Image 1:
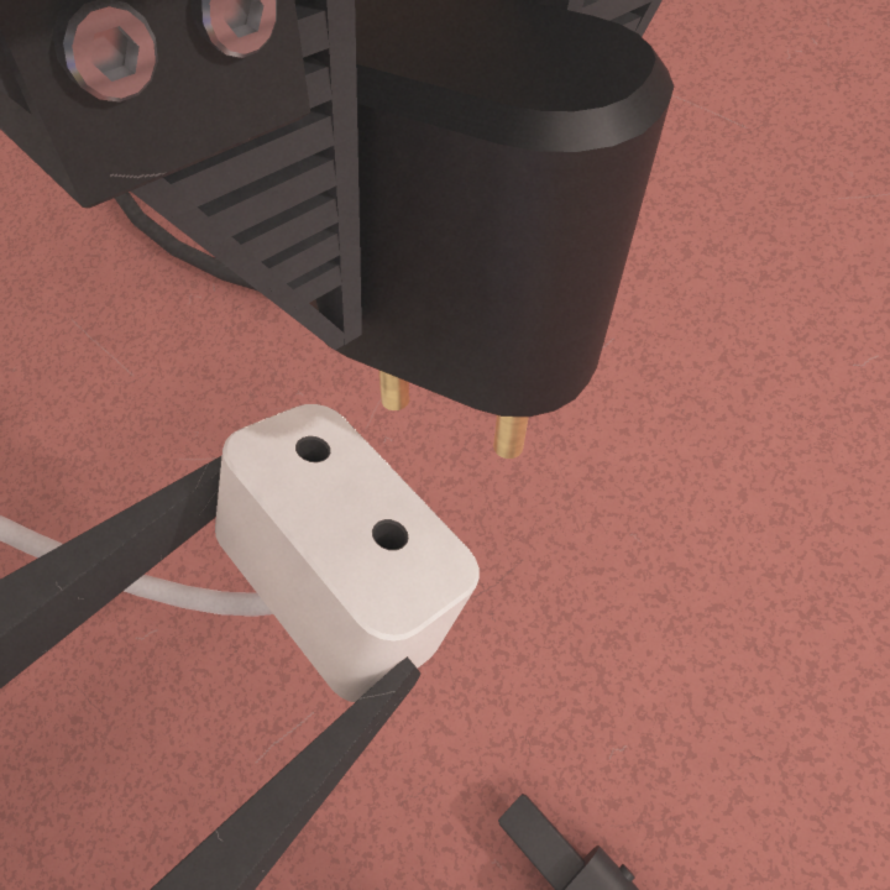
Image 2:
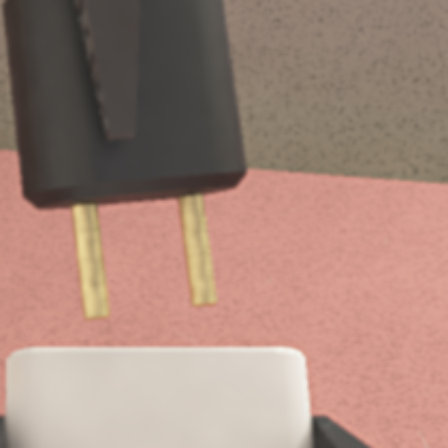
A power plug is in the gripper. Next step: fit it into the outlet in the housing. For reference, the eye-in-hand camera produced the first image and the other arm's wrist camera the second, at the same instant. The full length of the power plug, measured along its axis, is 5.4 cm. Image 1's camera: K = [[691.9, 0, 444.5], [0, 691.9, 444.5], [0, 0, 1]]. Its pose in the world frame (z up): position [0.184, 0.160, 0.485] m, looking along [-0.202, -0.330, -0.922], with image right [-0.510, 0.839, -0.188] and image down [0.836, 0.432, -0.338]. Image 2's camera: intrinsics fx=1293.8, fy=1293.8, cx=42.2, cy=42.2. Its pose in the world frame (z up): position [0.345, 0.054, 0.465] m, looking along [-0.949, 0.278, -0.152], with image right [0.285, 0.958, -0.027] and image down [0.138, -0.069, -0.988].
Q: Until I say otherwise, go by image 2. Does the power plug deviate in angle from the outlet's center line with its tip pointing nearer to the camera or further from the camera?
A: further

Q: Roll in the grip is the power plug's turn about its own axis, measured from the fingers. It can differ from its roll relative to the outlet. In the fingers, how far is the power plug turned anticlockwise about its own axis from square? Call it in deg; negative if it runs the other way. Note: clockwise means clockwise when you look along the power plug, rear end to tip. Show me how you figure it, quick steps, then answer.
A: Across its tip, its midline runs from (85, 321) to (216, 305)
Square in the fingers, that would run from (79, 321) to (223, 304)
So it's rolled about 19° anticlockwise
=> 19

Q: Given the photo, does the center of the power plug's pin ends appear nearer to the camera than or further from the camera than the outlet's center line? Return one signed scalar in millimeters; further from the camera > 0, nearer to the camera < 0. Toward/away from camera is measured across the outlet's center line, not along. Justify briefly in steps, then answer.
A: Image 2: tip at (151, 312), outlet at (135, 367)
Image 1: tip at (450, 424), outlet at (350, 490)
Let g be the gap along the axis, d the offset away from image 2's camera, and s the offset to the right in image 2
s ≈ 2.8 mm
In image 2 it looks 8.4 mm out along the axis: 0.97 g - 0.22 d = 8.4
In image 1 it looks 13.7 mm out along the axis: 0.64 g + 0.57 d - 0.52 s = 13.7
Solving: g = 11.7 mm, d = 13.4 mm
=> 13.4

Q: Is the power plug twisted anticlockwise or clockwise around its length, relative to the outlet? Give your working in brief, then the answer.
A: Across its tip, its midline runs from (85, 321) to (216, 305)
Matched to the outlet, that would run from (79, 321) to (223, 304)
So it's rolled about 19° anticlockwise
=> anticlockwise

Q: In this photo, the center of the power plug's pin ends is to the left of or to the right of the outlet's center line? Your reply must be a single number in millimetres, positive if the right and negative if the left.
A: 2.8

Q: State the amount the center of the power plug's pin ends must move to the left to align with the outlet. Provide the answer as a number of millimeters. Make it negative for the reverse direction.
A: 2.8
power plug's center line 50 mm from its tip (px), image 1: (461, 86)
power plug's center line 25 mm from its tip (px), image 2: (132, 157)
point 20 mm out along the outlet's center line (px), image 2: (131, 236)
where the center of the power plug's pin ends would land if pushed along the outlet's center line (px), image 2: (154, 387)
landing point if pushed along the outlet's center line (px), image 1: (429, 473)
